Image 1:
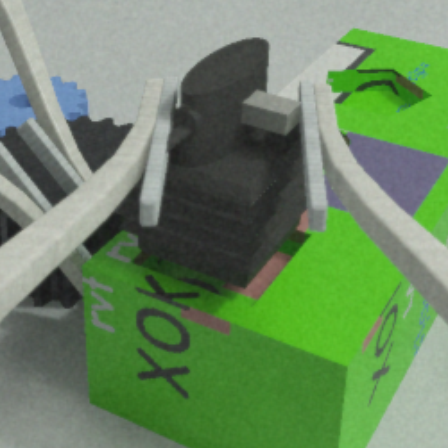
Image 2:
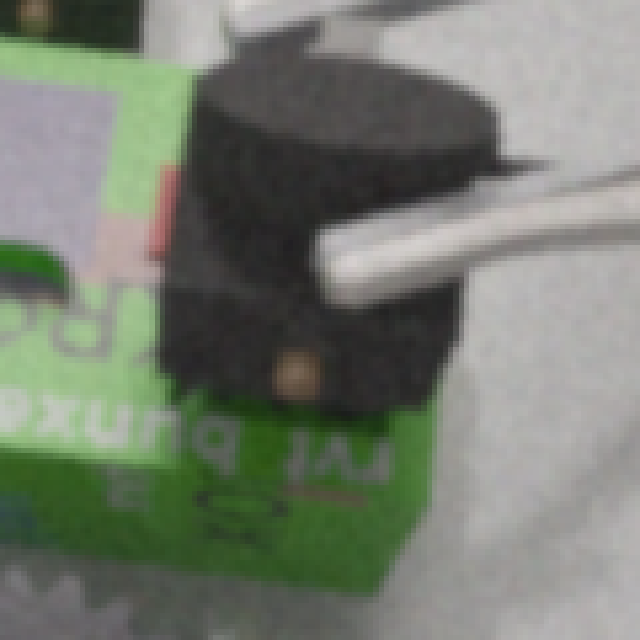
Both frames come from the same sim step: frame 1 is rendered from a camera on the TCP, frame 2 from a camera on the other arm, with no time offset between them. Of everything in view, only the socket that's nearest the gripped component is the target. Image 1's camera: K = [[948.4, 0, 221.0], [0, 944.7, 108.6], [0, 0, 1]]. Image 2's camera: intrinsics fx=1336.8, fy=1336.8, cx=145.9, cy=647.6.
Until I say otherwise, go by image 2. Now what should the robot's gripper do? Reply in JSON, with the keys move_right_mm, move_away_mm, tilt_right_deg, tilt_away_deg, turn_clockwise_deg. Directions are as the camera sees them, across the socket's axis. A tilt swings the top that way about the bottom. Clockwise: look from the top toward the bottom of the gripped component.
{"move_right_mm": -0.6, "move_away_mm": 0.2, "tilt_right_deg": 0, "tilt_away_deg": 0, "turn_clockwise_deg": 0}

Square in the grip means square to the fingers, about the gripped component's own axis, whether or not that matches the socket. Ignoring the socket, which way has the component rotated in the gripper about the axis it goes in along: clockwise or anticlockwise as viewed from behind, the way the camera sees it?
clockwise

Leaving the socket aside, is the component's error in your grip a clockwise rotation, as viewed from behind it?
Yes

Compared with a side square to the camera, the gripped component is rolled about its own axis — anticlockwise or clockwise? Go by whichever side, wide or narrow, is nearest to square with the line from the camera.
Anticlockwise
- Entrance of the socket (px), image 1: (223, 248)
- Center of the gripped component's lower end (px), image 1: (221, 240)
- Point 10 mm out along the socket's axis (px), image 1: (224, 204)
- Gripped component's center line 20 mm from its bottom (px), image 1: (224, 150)
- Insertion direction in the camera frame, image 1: [-0.02, 0.89, 0.46]
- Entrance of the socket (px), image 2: (288, 323)
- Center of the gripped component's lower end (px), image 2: (295, 316)
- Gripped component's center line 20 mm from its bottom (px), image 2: (321, 215)
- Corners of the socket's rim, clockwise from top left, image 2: (194, 212), (409, 242), (388, 440), (163, 408)
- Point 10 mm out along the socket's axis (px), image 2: (299, 277)
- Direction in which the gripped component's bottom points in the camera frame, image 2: [-0.02, 0.27, 0.96]
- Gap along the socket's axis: 2.1 mm
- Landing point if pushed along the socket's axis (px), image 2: (293, 326)
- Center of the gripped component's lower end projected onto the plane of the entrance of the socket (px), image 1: (220, 249)
